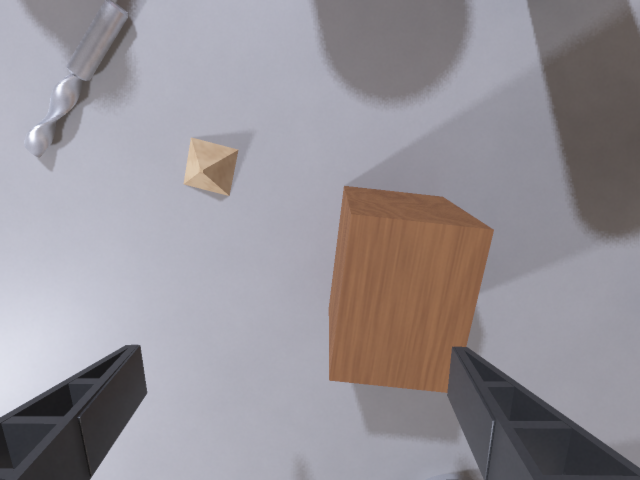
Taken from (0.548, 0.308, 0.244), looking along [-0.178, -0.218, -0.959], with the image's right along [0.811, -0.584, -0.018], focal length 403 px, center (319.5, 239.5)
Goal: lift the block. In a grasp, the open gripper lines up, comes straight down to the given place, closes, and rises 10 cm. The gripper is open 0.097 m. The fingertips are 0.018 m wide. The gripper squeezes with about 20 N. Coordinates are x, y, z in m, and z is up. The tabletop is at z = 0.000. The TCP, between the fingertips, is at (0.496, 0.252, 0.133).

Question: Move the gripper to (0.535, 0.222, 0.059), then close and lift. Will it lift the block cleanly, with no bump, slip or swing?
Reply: Yes

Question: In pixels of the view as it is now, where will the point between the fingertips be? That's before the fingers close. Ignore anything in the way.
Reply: (408, 284)
